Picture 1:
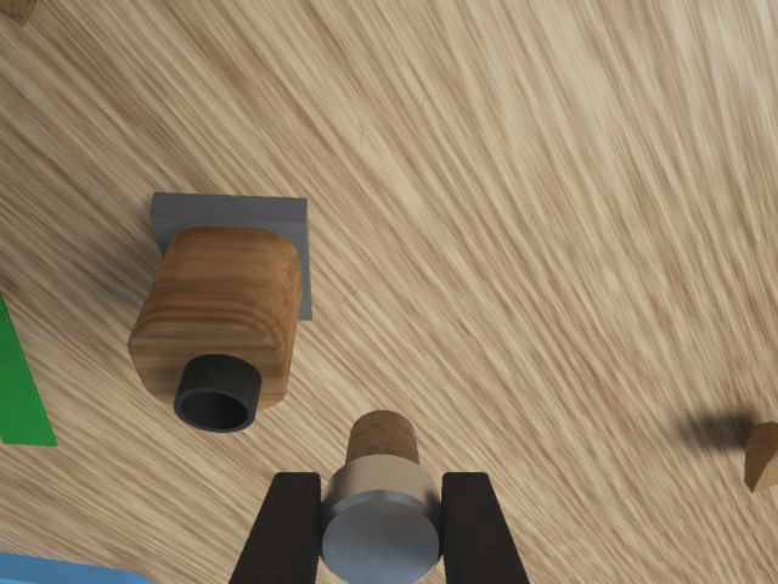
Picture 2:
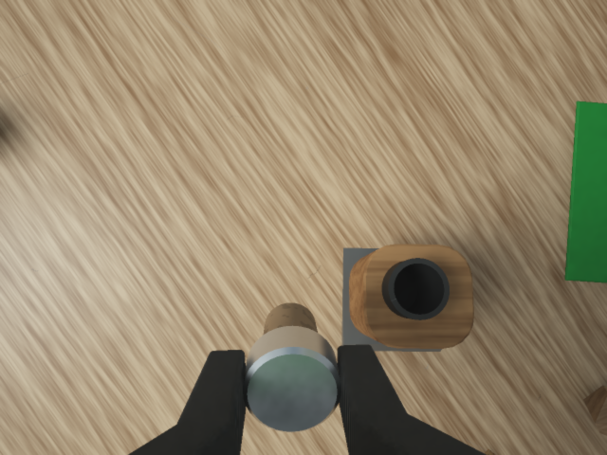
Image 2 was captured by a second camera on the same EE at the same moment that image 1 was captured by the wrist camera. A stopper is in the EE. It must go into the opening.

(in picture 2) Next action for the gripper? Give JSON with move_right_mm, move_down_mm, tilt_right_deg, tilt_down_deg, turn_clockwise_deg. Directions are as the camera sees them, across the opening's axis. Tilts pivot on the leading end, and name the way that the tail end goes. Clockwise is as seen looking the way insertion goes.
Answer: {"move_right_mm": 37.7, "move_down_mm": -9.9, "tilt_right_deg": -1, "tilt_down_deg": -24, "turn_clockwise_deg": 0}
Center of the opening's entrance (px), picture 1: (214, 411)
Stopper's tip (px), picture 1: (382, 438)
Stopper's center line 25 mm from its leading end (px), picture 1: (381, 532)
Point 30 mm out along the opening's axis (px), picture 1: (179, 548)
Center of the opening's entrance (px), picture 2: (419, 288)
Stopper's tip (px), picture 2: (290, 326)
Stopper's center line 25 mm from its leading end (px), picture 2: (292, 384)
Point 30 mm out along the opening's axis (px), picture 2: (458, 286)
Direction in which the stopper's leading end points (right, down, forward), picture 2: [-0.04, -0.26, 0.96]
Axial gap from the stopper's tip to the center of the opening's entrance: 12.0 mm
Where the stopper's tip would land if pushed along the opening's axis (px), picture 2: (290, 323)
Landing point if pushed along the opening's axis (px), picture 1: (383, 389)
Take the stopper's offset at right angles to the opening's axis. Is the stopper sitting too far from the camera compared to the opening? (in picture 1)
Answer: No
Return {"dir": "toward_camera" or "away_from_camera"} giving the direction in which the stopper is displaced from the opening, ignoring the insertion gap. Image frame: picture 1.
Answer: {"dir": "toward_camera"}
